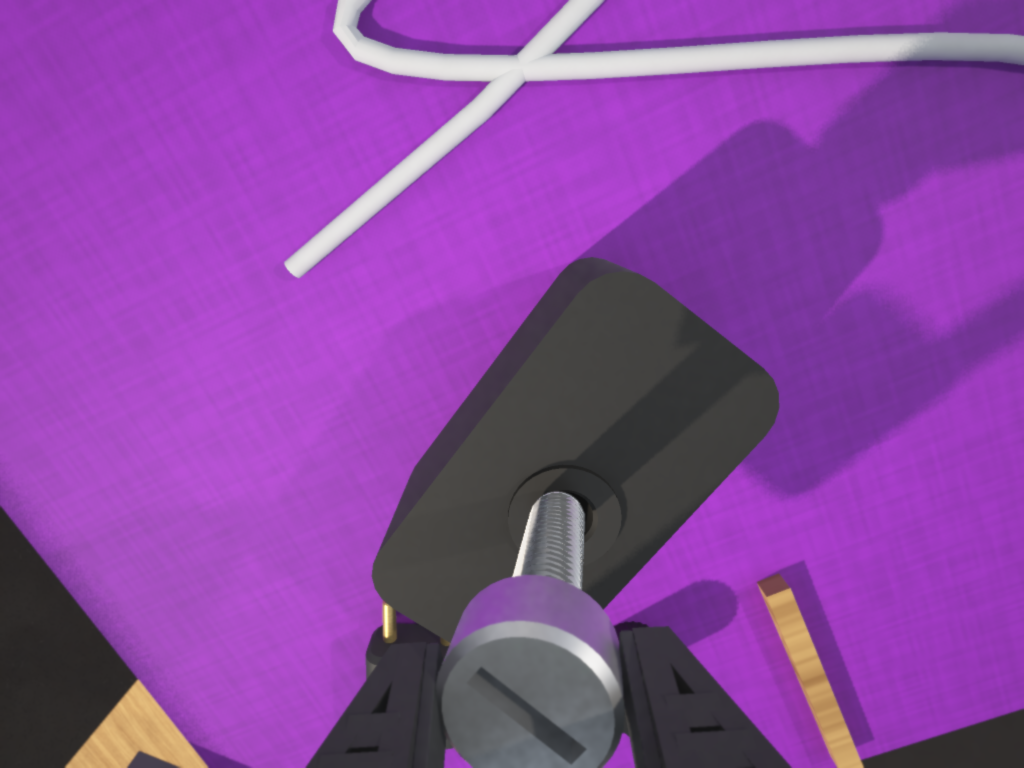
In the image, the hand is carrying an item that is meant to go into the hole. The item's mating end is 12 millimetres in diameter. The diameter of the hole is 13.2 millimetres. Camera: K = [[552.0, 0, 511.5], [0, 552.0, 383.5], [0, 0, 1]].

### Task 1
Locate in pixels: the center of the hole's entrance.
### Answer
(564, 520)
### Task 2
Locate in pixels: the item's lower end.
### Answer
(557, 515)
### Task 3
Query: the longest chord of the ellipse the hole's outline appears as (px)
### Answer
58
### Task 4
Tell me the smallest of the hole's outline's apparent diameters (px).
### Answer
51
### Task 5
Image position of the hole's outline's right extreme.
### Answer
(593, 516)
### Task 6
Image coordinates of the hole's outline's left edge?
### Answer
(535, 524)
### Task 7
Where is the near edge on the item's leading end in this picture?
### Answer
(554, 491)
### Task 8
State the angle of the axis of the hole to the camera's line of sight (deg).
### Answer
30
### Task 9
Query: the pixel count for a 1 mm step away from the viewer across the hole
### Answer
3.9
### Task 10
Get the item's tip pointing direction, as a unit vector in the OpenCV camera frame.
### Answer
[0.14, -0.17, 0.97]
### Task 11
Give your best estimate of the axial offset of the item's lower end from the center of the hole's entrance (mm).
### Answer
3.0
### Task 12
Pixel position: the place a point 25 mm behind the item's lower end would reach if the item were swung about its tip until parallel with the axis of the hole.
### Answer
(567, 588)
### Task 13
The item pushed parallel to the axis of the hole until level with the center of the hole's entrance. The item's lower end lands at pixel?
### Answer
(556, 509)
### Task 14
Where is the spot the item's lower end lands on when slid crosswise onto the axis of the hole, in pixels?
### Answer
(565, 527)
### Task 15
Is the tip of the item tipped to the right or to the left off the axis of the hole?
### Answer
Right
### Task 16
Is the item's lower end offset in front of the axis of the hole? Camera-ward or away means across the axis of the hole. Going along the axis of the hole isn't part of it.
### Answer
Yes
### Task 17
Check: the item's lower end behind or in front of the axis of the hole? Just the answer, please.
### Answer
In front
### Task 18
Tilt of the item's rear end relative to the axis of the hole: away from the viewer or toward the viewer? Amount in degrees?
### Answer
7° toward
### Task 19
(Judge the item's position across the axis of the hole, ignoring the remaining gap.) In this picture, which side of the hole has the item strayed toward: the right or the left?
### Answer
It has strayed toward the left.
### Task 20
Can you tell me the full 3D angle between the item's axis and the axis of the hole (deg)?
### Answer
10
